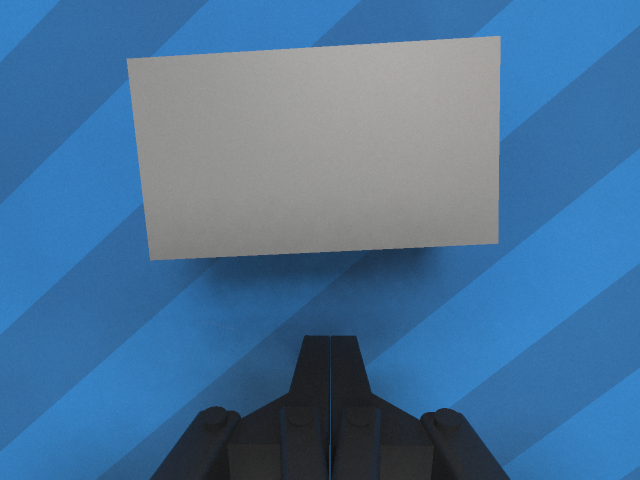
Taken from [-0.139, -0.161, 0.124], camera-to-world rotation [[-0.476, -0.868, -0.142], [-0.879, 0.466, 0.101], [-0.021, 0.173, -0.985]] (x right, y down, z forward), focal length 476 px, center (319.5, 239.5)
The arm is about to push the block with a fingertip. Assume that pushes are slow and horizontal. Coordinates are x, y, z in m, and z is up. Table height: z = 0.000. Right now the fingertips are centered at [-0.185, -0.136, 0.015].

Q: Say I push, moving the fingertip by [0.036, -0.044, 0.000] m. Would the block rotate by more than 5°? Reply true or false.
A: true

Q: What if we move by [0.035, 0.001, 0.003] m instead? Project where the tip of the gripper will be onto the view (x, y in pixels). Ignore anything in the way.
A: [254, 254]
